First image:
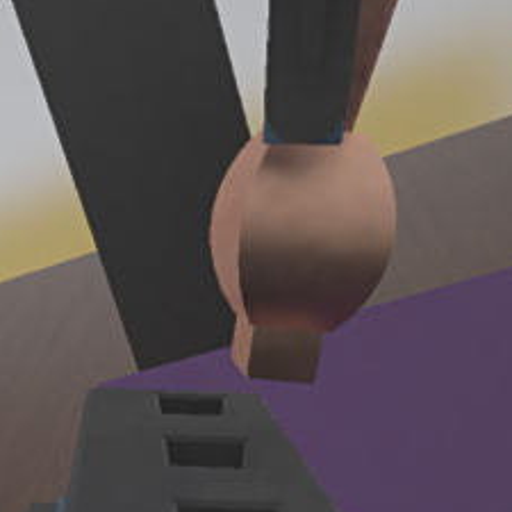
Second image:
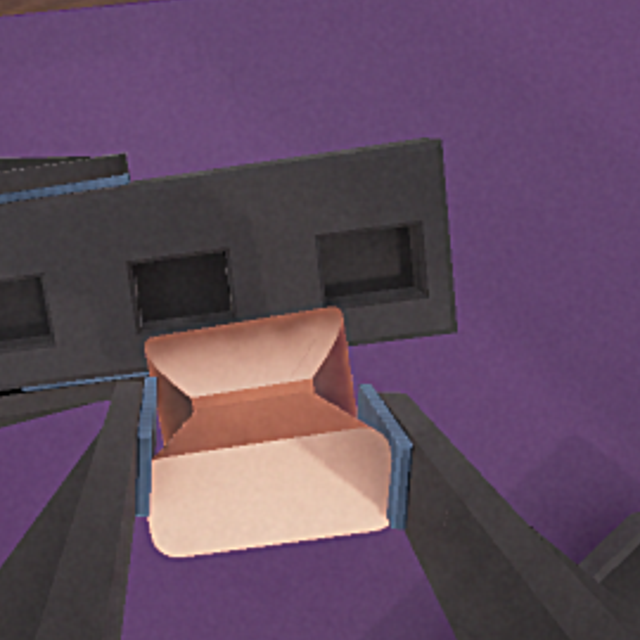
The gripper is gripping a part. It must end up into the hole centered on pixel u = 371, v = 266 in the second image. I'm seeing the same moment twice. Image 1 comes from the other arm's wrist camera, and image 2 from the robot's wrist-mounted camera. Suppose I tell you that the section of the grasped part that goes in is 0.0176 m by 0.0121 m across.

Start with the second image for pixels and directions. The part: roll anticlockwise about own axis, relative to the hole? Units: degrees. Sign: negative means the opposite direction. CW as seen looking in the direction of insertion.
3
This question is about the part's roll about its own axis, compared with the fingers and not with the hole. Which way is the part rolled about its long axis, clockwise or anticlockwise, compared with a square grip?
Anticlockwise
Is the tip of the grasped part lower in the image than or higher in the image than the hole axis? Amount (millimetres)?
Lower, 15.4 mm
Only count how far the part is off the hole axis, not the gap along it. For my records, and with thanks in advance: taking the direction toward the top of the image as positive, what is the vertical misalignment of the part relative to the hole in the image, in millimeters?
-15.4 mm
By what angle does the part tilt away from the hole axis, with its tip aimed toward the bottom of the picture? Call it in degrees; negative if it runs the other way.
-4
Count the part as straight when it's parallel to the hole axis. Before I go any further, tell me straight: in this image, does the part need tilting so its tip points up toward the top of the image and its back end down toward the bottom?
No
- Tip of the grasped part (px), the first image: (270, 371)
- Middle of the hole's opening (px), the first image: (193, 403)
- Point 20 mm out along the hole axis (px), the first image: (199, 310)
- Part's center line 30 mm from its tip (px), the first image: (298, 202)
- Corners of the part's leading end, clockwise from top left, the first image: (232, 359), (292, 365), (312, 384), (246, 378)
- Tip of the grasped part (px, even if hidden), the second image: (246, 349)
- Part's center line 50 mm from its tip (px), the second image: (261, 447)
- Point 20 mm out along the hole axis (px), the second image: (391, 282)
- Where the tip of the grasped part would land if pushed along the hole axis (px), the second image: (242, 336)
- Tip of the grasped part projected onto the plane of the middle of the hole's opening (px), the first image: (265, 437)
